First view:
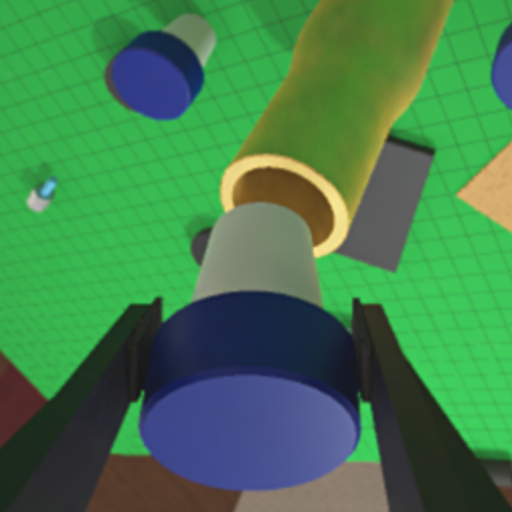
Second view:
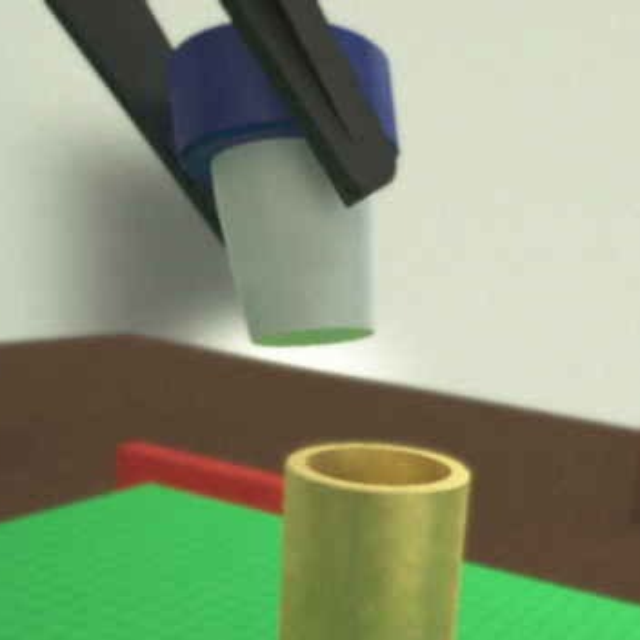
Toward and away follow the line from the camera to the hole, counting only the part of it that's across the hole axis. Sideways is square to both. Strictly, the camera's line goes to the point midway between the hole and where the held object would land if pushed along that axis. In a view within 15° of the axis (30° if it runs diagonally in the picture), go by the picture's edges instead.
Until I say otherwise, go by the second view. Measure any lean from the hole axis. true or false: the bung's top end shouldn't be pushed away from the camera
true

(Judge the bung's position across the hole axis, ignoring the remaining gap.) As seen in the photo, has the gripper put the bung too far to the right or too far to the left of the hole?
It has put it too far to the left.

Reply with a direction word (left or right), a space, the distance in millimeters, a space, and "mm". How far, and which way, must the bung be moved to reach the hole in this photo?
right 13 mm

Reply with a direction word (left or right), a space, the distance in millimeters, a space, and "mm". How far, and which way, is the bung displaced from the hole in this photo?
left 13 mm

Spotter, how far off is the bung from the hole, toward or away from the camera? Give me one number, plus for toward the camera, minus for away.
+3 mm

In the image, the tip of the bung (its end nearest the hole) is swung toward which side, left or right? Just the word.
right

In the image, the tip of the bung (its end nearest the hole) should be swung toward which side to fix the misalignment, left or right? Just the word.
left

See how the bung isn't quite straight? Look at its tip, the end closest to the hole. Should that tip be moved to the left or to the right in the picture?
Left
